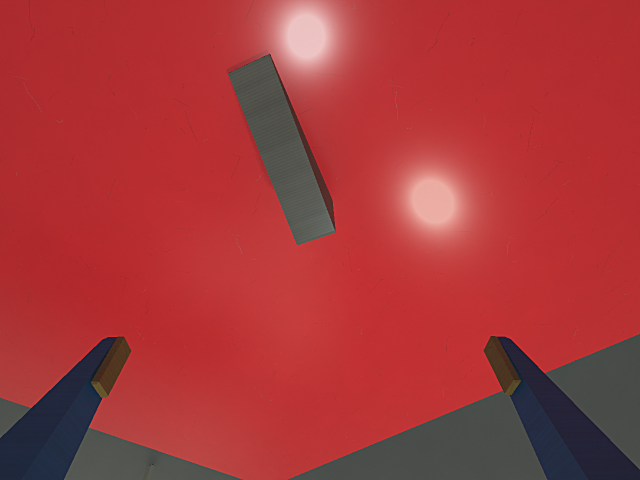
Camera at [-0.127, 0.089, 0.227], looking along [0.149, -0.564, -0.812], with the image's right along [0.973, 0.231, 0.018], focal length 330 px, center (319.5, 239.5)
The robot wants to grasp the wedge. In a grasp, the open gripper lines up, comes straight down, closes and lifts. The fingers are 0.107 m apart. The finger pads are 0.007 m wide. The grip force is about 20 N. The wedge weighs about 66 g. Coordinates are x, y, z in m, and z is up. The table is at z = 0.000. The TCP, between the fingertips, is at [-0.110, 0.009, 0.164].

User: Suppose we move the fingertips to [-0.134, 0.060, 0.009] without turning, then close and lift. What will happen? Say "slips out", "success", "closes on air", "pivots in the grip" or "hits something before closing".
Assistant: closes on air

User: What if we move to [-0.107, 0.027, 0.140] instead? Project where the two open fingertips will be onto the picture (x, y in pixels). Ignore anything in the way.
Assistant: [167, 246] and [492, 248]
